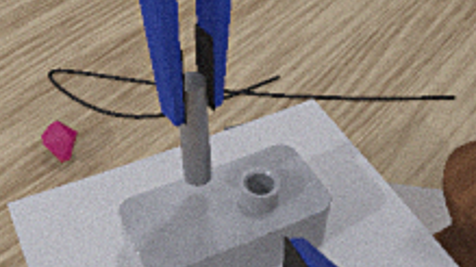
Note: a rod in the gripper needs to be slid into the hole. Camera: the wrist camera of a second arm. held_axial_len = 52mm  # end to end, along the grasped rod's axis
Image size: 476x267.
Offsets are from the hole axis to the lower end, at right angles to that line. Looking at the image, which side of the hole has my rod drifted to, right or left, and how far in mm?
Left, 26.5 mm
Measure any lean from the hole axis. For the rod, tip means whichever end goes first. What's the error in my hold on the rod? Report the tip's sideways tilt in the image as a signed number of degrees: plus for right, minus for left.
2°
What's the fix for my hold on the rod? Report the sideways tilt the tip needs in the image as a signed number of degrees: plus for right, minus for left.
-2°
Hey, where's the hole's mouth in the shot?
[260, 182]
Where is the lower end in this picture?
[198, 175]
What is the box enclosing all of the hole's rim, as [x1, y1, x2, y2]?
[246, 171, 274, 193]
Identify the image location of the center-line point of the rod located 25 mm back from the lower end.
[194, 133]
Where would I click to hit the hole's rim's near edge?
[260, 193]
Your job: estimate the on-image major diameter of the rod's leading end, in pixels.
28 px
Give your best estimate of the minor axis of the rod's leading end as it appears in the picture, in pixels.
20 px
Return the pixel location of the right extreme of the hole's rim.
[274, 182]
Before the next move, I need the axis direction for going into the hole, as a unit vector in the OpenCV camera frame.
[0.07, 0.80, 0.60]
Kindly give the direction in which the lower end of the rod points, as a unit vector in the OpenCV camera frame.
[0.10, 0.81, 0.58]
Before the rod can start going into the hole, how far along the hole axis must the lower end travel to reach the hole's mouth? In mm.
4.1 mm
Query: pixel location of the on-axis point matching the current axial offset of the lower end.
[260, 176]
